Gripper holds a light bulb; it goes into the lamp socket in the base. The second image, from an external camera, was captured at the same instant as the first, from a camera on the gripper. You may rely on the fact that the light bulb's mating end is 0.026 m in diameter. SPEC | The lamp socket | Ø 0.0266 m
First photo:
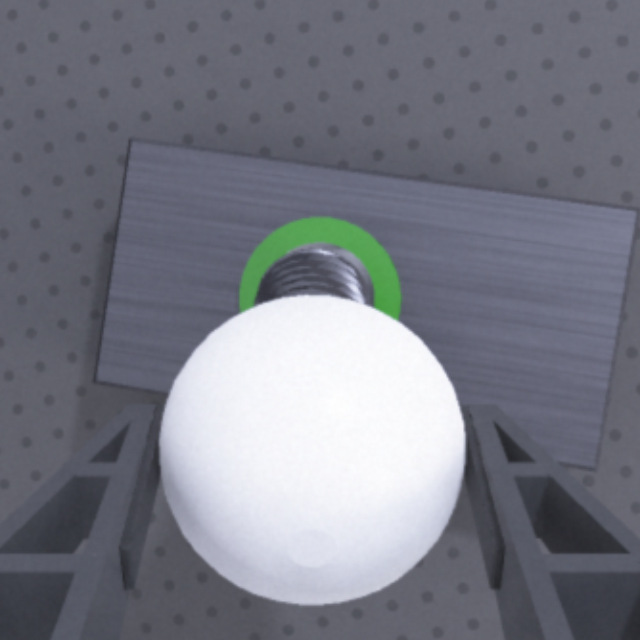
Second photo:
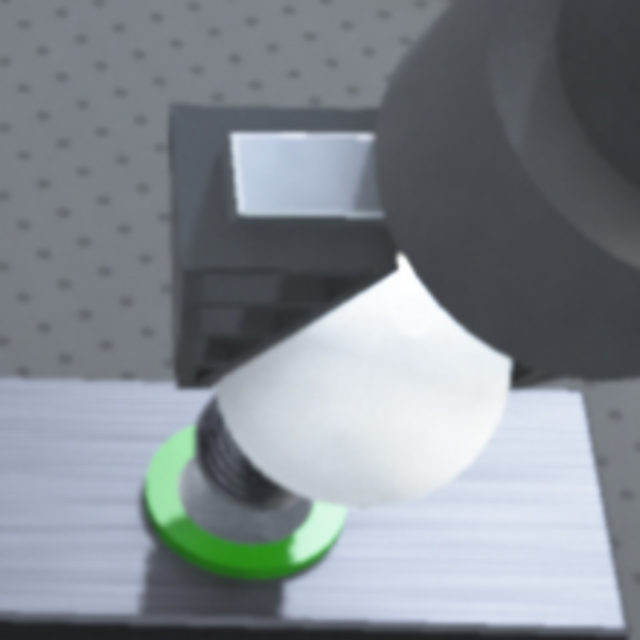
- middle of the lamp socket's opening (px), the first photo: [318, 298]
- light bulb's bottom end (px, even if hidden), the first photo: [312, 298]
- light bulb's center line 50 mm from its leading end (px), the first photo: [312, 423]
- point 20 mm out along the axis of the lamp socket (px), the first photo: [306, 298]
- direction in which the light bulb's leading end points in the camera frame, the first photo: [0.00, -0.46, 0.89]
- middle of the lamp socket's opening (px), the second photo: [246, 491]
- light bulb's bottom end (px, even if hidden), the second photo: [254, 448]
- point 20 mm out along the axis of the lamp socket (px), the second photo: [258, 422]
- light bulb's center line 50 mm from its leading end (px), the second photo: [345, 372]
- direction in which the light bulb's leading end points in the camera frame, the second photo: [-0.19, 0.30, 0.94]
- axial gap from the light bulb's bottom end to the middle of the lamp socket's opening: 13 mm
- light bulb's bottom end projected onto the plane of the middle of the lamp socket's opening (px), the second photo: [247, 491]
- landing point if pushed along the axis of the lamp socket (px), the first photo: [319, 298]
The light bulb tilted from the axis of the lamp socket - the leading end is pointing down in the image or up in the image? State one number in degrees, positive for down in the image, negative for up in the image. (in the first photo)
-26
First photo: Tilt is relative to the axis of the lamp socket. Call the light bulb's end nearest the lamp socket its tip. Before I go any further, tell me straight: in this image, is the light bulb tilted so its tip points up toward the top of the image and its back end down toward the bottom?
Yes
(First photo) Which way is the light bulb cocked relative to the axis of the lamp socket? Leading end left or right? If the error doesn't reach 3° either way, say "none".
left
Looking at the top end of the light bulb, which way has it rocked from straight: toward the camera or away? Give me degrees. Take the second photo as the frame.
Toward the camera, 23°
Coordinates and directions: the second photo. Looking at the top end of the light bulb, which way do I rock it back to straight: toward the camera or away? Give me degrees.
Away from the camera, 23°
